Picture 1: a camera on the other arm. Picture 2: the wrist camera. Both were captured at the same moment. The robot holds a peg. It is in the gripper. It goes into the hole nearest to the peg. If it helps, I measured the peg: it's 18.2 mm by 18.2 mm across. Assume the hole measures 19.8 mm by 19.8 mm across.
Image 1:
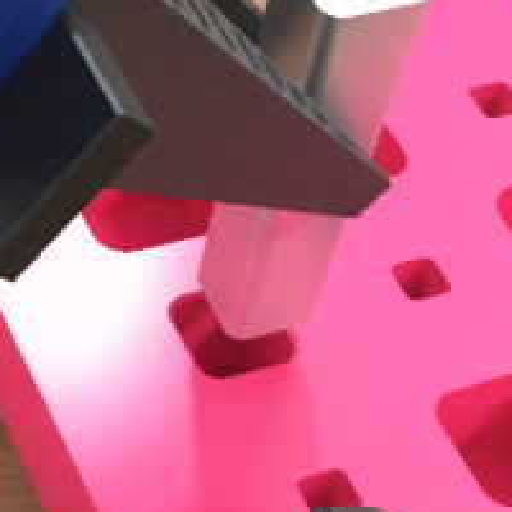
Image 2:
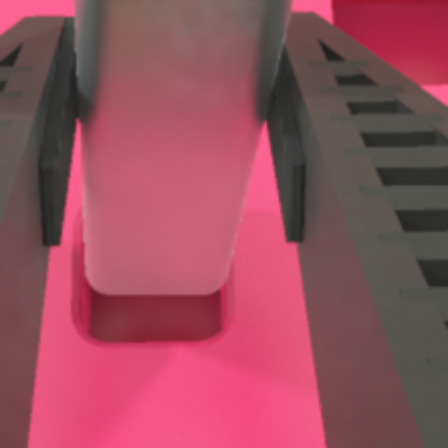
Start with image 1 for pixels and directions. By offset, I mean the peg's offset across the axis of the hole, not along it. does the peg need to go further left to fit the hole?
yes
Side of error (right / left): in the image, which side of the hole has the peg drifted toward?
Right
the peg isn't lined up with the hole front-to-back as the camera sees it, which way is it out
back, away from the camera
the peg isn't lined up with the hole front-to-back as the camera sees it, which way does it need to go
forward, toward the camera
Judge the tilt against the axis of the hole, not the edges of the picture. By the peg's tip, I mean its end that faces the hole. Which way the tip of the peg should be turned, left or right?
It should be turned to the right.
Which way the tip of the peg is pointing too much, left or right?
It points too much to the left.
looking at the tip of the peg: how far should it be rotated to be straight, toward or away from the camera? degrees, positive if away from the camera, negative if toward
-2°
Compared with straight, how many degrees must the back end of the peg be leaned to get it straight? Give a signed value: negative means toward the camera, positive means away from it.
+2°
